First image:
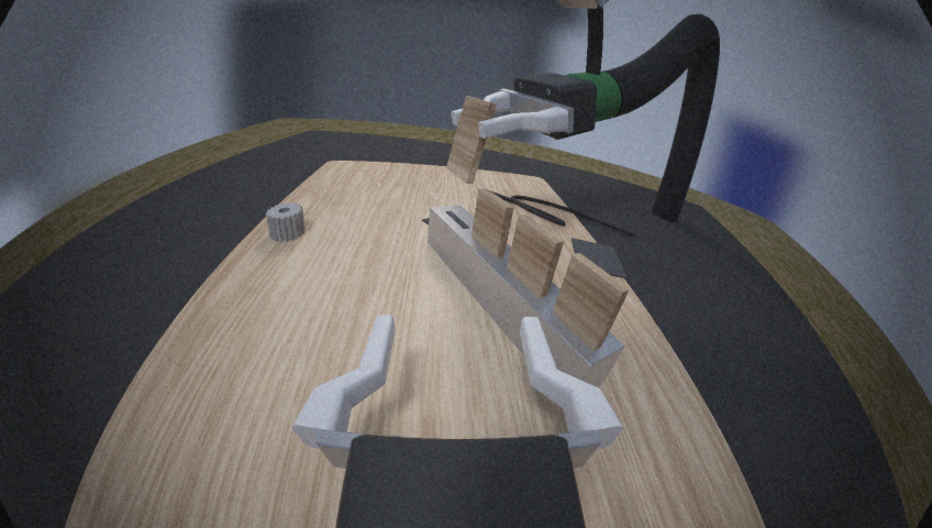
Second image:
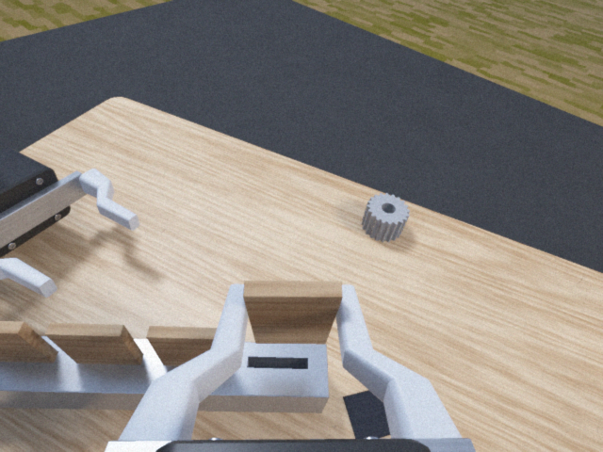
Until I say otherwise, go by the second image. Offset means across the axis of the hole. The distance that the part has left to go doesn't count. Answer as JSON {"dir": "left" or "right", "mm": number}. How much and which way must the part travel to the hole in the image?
{"dir": "left", "mm": 5.3}
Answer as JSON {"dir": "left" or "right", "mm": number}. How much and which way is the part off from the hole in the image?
{"dir": "right", "mm": 5.3}
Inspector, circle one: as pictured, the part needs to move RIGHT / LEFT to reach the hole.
Left
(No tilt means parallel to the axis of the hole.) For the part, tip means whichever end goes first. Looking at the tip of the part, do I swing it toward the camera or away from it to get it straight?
Toward
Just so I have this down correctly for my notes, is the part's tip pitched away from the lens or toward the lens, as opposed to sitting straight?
Away
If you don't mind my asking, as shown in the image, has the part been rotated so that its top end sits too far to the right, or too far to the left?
Its top end sits 2° too far to the left.
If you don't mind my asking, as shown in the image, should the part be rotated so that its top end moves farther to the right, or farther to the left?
Its top end should move 2° farther to the right.
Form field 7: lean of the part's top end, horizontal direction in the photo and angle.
Left, 2°
